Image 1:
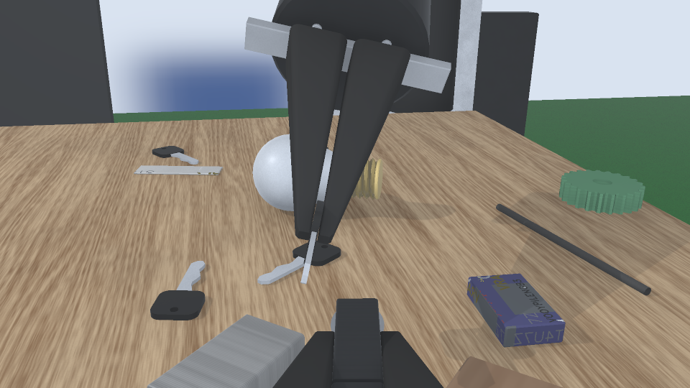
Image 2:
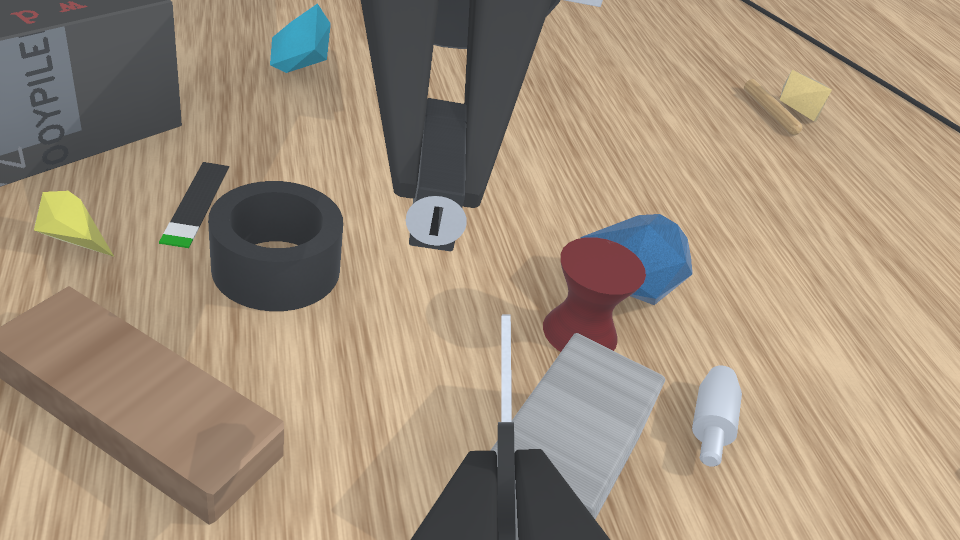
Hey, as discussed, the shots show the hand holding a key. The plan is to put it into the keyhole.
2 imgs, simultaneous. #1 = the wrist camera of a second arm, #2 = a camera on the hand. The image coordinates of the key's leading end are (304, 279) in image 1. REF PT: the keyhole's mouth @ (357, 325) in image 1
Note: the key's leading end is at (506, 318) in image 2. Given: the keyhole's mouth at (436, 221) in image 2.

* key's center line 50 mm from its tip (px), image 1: (315, 224)
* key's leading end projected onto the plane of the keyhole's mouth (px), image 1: (296, 331)

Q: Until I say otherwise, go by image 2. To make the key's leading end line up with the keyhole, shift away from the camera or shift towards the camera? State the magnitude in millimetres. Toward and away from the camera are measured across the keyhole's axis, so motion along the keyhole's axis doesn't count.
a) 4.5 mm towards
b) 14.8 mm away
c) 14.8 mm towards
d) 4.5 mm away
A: a

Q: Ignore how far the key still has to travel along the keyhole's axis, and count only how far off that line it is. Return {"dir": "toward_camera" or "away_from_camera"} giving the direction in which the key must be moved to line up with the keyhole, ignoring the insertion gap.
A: {"dir": "toward_camera"}
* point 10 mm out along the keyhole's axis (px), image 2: (434, 247)
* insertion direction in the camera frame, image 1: [-0.01, 0.37, -0.93]

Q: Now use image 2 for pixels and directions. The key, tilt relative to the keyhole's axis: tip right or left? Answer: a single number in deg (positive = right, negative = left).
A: 1
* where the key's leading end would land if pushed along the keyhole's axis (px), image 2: (503, 237)

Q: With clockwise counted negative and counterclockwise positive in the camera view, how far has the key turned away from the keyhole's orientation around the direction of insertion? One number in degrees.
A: +13°

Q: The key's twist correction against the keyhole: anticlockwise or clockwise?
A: The twist correction is clockwise.

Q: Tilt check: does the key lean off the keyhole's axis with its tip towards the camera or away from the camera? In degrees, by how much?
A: towards, 4°
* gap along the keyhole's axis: 28.0 mm
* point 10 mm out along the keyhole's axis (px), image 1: (357, 305)
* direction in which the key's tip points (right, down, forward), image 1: [-0.02, 0.29, -0.96]
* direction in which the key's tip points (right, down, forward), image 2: [0.02, -0.70, 0.71]

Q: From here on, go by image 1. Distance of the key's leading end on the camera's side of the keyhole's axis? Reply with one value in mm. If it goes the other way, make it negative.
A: -3.2
